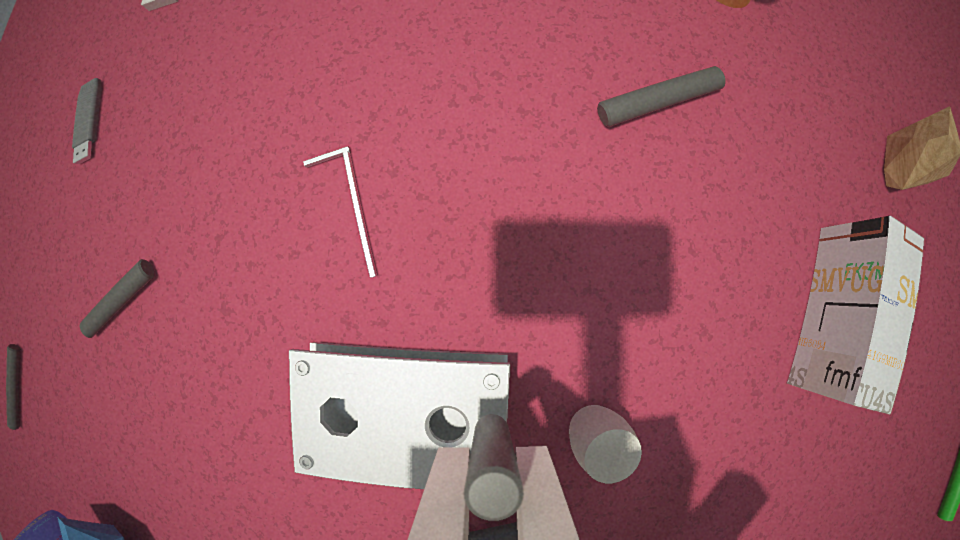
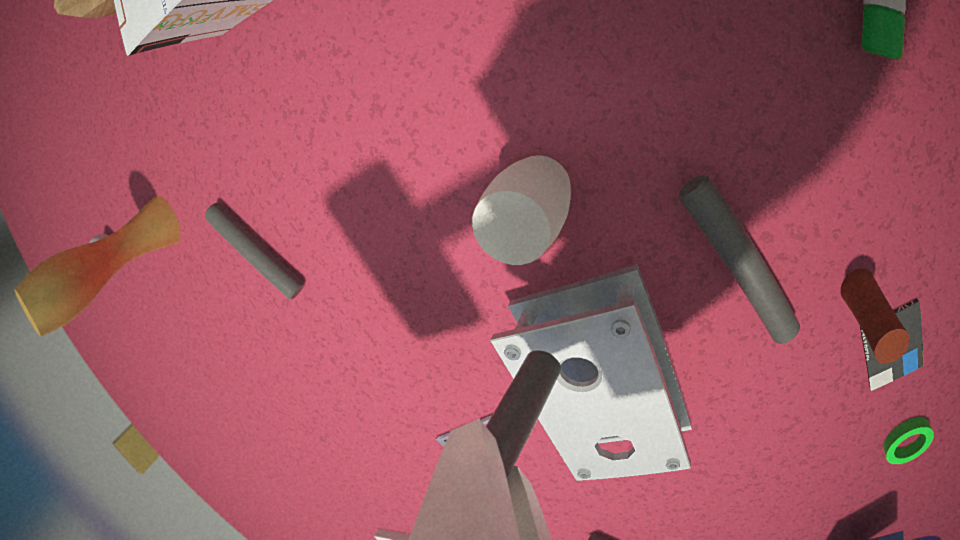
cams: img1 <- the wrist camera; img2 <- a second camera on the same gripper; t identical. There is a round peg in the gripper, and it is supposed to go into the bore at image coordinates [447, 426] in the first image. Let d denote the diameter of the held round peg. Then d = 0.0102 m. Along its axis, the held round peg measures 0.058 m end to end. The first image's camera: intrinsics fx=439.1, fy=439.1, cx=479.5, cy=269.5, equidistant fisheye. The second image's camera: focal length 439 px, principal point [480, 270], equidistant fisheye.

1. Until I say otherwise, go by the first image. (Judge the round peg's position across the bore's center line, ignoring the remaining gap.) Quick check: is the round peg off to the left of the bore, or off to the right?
It's off to the right.

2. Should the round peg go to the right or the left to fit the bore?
It should go to the left.

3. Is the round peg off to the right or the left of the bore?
It's off to the right.

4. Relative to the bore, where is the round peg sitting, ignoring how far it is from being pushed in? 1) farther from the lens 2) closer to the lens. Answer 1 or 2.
2

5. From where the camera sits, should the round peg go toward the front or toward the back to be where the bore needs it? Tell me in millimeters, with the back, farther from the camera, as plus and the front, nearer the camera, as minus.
+4.3 mm

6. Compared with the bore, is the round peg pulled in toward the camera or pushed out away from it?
Pulled in

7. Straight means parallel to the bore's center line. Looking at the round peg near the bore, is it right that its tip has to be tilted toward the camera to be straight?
Yes

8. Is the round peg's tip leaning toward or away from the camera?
It's leaning away from the camera.
